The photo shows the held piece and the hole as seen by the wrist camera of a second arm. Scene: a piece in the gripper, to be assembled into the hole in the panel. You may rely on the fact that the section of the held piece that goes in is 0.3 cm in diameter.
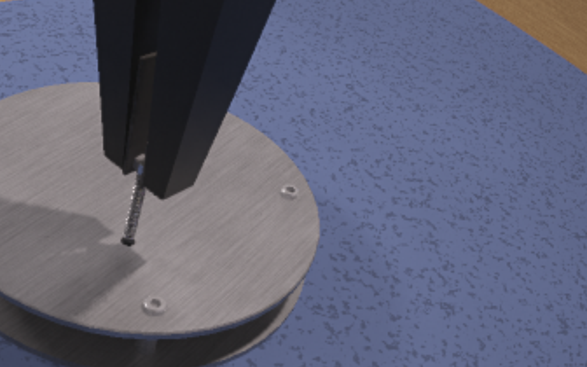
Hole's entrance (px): (128, 241)
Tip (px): (128, 236)
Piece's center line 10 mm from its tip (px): (136, 203)
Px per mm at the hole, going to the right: 4.0
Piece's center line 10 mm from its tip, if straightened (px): (134, 204)
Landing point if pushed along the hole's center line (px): (126, 246)

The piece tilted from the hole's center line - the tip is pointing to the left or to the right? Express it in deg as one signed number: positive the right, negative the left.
-2.6

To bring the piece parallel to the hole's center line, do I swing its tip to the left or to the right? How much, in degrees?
Right, 2.6°

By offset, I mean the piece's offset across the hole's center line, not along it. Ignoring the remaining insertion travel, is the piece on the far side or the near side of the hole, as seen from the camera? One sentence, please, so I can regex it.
It is on the near side.
